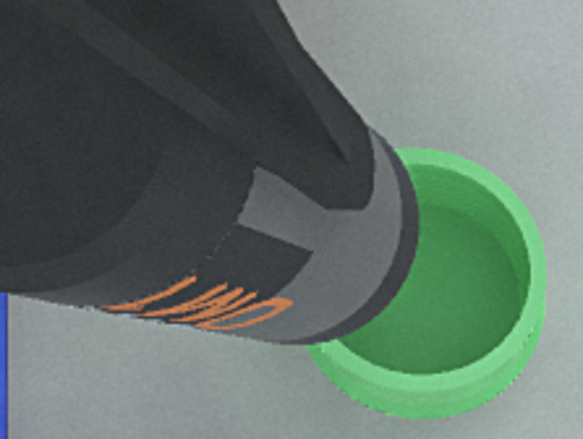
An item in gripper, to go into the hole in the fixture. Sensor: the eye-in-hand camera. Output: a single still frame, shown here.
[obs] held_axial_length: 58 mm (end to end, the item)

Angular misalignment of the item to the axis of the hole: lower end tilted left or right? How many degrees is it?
right, 18°

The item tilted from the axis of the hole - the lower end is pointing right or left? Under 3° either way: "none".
right

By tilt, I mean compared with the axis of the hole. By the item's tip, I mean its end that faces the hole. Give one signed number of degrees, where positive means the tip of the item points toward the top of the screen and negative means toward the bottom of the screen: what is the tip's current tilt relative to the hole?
3

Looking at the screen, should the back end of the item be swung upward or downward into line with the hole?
upward

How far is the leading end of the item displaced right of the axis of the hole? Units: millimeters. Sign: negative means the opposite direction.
-14.2

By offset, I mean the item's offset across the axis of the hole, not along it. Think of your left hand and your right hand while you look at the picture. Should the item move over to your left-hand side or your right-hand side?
It should move over to the right-hand side.

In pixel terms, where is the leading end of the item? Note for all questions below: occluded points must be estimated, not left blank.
(304, 226)

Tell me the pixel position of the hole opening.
(421, 268)

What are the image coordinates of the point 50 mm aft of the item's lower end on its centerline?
(68, 129)

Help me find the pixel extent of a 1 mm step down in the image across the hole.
6.4

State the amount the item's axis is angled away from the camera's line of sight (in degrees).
25°

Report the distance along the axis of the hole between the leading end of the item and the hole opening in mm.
Unclear when looking along the axis: about 8 to 29 mm. A side view would help.

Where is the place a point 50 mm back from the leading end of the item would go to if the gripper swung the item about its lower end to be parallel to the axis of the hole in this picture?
(250, 109)

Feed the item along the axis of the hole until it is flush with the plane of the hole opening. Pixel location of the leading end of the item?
(321, 263)
